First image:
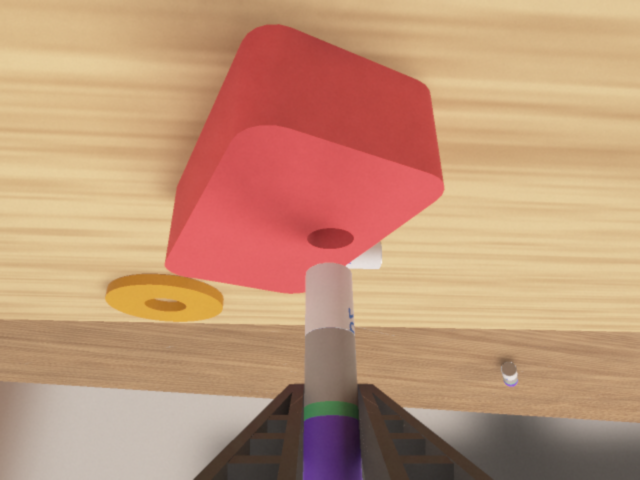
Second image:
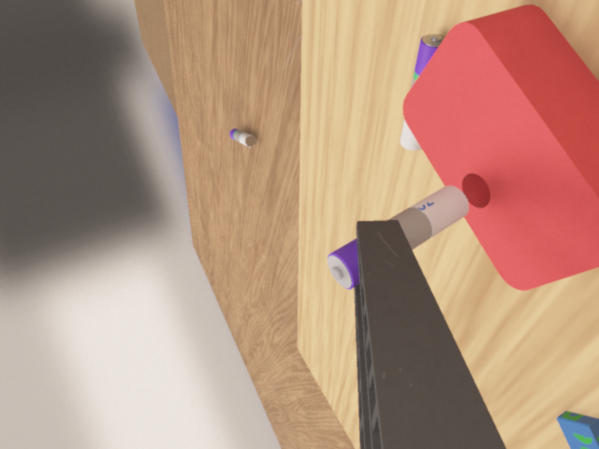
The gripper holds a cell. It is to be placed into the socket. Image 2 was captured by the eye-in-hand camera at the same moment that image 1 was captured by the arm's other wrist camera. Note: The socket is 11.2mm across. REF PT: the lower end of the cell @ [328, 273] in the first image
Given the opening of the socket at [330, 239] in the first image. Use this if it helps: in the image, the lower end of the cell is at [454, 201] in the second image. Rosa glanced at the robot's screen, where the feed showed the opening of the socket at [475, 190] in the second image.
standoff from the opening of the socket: 9 mm
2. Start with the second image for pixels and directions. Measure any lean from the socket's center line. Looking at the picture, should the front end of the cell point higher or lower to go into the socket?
lower
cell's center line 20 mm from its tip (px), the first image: [330, 358]
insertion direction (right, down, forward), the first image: [0.00, -0.89, 0.46]
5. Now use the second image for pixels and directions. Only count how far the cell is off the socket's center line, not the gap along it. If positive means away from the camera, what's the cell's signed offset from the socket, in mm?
-1 mm
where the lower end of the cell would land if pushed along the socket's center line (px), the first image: [328, 237]
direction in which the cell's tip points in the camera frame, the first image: [0.00, -0.82, 0.57]
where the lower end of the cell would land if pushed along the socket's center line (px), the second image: [478, 191]
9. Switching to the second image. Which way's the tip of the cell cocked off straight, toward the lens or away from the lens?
Away
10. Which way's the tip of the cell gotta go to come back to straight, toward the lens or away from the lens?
Toward
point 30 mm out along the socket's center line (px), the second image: [395, 226]
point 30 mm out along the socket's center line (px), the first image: [332, 367]
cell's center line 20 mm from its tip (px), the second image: [406, 230]
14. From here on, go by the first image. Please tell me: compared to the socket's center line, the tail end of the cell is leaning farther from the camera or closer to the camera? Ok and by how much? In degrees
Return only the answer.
7.3 degrees closer
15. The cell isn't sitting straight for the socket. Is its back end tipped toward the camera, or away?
Toward
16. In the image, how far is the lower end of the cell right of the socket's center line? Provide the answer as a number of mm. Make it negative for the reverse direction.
-1
